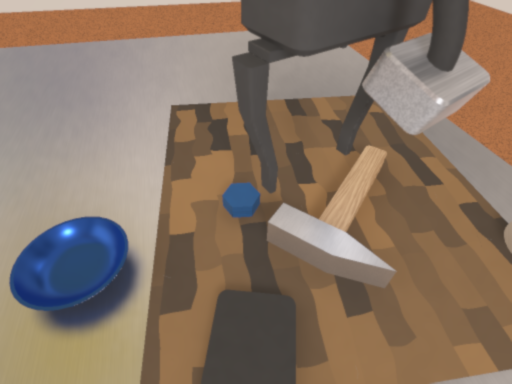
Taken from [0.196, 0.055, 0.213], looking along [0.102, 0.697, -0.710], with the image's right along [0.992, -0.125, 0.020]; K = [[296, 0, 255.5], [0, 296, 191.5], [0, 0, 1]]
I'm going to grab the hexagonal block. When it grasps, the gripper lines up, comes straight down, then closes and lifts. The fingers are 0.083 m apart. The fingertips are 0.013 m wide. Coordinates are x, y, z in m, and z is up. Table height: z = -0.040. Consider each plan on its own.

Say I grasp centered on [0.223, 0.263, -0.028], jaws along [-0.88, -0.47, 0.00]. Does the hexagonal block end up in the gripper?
No

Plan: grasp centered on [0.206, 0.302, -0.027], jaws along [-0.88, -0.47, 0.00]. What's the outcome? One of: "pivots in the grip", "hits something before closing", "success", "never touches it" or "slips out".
slips out

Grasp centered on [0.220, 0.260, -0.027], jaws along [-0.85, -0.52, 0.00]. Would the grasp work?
No.

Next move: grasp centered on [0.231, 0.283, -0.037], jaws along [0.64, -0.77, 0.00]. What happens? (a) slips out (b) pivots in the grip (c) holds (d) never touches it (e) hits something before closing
e
